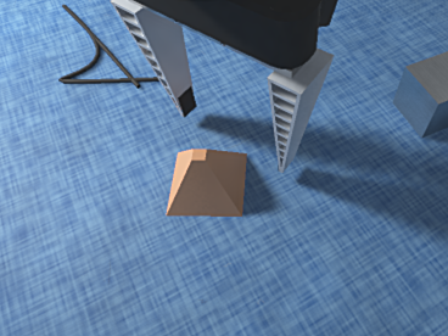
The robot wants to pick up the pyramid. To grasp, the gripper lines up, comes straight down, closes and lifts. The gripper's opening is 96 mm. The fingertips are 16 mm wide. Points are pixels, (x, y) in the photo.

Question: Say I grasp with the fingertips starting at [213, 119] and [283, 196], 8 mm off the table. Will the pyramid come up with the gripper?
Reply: No
